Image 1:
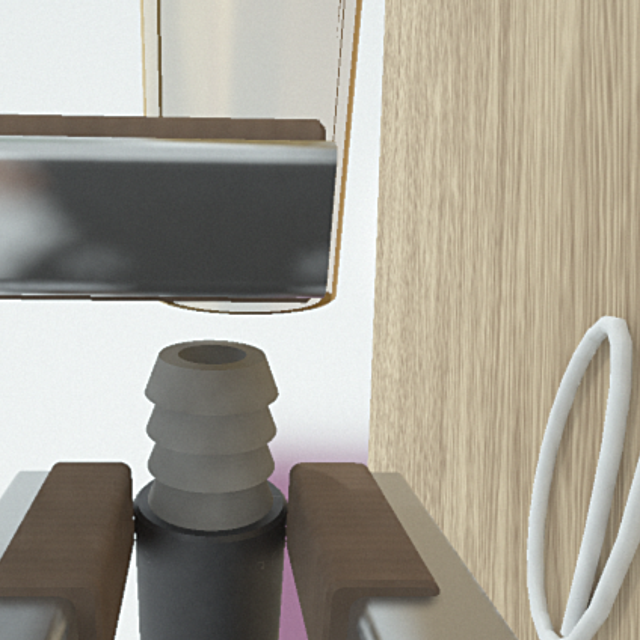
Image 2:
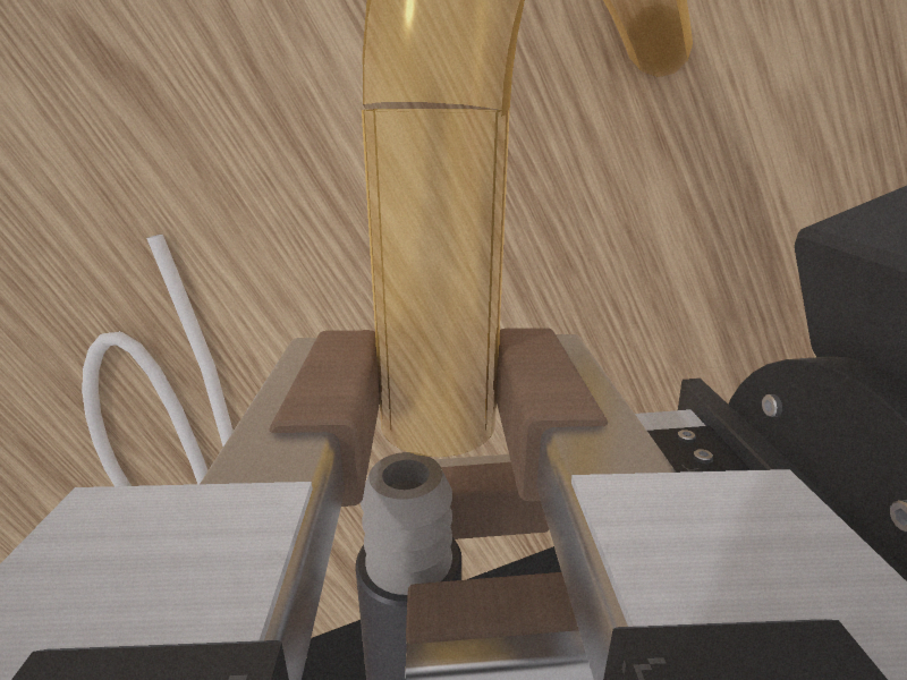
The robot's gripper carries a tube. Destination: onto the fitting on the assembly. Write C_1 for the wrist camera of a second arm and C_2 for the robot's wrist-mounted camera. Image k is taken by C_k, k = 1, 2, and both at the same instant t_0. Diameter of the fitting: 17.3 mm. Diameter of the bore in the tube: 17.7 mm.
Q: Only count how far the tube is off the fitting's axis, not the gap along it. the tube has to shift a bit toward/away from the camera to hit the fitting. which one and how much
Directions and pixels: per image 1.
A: away, 6.0 mm
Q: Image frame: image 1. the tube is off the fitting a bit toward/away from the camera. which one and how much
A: toward, 6.0 mm
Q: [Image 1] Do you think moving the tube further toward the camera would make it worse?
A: Yes
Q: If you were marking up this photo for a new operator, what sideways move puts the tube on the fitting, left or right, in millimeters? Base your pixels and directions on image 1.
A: Left, 3.4 mm
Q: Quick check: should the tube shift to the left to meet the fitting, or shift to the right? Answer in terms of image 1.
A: It should shift to the left.
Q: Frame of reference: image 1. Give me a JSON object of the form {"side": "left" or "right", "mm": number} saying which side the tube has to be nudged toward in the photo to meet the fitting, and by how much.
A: {"side": "left", "mm": 3.4}
